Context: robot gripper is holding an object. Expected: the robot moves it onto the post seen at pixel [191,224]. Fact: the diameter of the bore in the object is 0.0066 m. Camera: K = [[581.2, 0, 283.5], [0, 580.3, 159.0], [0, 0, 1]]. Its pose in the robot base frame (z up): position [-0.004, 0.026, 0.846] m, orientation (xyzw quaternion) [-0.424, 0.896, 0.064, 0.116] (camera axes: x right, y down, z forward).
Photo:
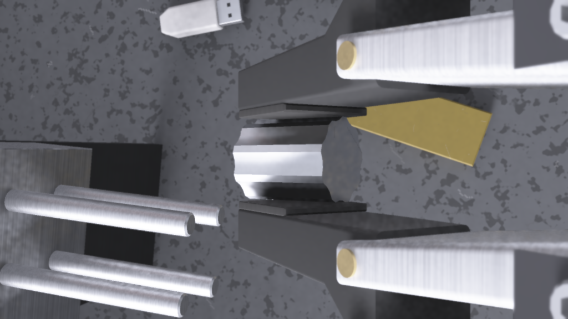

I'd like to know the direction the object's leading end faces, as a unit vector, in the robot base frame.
[0.60, 0.74, -0.32]

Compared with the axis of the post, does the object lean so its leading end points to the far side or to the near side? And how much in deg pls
19 deg to the far side

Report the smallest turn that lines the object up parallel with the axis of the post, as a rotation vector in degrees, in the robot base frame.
[13, -13, -6]

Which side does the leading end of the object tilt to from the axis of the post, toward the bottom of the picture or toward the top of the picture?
Down

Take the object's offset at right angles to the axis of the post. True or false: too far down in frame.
False

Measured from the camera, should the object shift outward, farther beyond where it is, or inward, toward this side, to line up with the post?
Outward

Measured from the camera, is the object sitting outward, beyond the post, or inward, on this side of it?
Inward
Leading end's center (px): (256, 160)
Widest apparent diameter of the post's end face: 20 px
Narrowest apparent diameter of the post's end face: 8 px
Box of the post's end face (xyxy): [186, 214, 195, 234]
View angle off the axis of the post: 67 deg
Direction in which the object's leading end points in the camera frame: [-0.83, 0.00, 0.56]
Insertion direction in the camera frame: [-0.96, -0.10, 0.26]
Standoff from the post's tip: 18.4 mm
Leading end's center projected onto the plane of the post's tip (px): (186, 152)
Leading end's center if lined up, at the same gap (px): (258, 233)
